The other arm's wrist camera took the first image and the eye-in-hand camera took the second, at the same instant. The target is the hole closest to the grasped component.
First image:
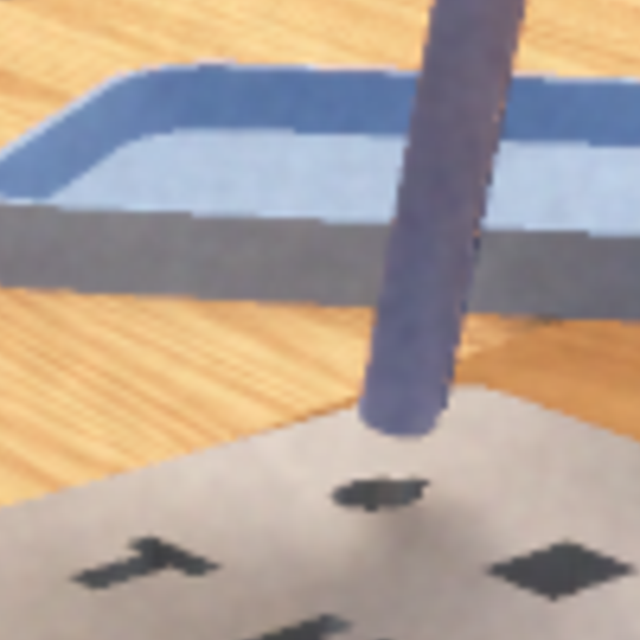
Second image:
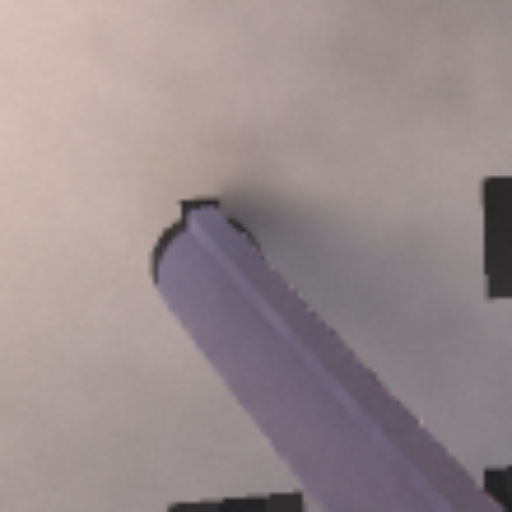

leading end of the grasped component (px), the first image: (398, 415)
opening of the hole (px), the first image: (376, 494)
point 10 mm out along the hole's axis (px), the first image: (371, 386)
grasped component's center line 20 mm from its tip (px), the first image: (435, 218)
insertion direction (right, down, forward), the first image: [0.01, 0.95, 0.30]
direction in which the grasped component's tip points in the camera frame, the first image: [-0.21, 0.85, 0.49]
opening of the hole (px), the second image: (206, 265)
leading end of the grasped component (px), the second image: (207, 272)
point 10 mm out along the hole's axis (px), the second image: (207, 327)
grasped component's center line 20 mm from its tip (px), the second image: (310, 395)
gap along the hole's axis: 7 mm
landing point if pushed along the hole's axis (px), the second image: (207, 233)
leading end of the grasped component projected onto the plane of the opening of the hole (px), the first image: (401, 487)
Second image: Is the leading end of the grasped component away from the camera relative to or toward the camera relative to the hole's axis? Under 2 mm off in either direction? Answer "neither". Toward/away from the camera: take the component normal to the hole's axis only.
toward
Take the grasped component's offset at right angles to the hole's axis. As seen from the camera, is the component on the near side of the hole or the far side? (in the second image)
near
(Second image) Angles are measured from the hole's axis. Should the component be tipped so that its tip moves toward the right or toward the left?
Its tip should move toward the right.
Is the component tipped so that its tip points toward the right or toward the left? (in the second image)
Its tip points toward the left.
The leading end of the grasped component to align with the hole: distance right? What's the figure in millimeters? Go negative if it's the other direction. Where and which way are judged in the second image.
0
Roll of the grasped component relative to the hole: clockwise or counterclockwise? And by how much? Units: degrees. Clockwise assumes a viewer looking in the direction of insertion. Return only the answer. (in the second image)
0.0°
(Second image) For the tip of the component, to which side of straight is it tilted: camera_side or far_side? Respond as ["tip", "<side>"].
["tip", "far_side"]
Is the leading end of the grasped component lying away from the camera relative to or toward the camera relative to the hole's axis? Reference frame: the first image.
away
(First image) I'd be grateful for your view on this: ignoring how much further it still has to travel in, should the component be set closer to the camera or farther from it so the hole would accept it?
closer
